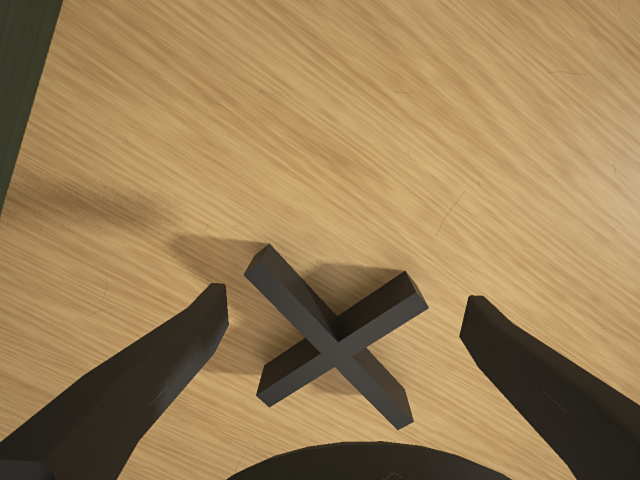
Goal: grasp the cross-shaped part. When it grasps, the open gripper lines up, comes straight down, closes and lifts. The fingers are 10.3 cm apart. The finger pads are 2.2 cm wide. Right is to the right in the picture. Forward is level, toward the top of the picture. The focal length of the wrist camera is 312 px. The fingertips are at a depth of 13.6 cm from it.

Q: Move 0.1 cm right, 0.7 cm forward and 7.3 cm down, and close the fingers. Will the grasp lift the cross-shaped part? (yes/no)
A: no

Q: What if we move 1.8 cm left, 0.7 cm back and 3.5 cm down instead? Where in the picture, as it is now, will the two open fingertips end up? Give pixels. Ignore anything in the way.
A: (216, 280) and (403, 289)

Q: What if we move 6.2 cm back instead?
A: (240, 411) and (443, 422)

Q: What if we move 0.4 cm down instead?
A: (230, 300) and (459, 311)

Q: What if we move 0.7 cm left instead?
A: (210, 305) and (446, 316)
